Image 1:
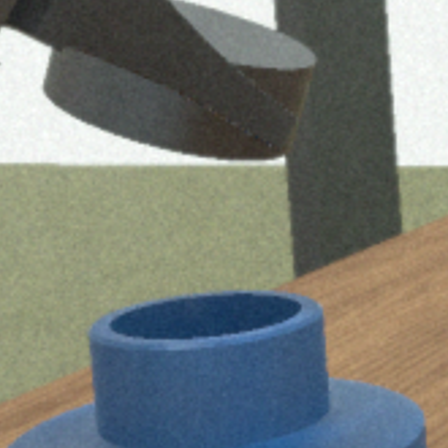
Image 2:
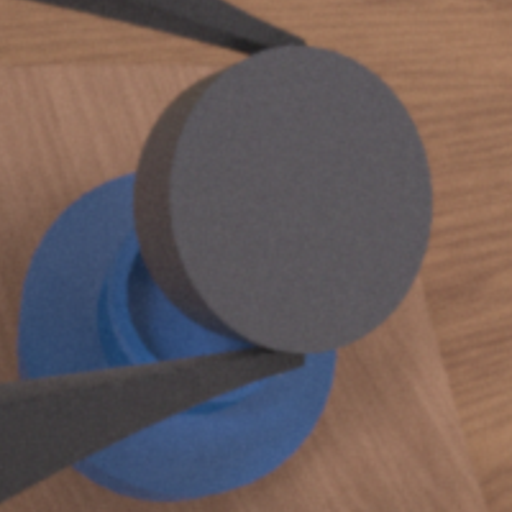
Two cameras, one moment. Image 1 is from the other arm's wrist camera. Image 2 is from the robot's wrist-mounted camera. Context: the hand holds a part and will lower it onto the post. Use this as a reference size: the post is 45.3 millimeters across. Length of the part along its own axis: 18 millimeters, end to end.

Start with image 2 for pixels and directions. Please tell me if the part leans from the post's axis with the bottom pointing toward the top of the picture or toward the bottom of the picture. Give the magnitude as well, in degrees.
Up, 16 degrees
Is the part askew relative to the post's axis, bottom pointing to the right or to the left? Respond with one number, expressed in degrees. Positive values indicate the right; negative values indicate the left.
-12
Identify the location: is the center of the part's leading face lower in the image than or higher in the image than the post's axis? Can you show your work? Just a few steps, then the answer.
Bottom at (262, 203), post at (208, 297)
Gap along the axis ≈ 38.8 mm
Pushed straight on, it lands at (207, 270)
Its miss has a component of 25.5 px toward the top of the picture
Scale that way ≈ 4.33 px/mm
Offset = 25.5 / 4.33 = 5.9 mm
Answer: Higher
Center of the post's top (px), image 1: (206, 315)
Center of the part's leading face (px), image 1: (168, 116)
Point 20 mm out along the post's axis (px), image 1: (198, 214)
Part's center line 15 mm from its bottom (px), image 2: (303, 199)
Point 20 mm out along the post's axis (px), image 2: (234, 268)
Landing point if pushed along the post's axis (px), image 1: (185, 312)
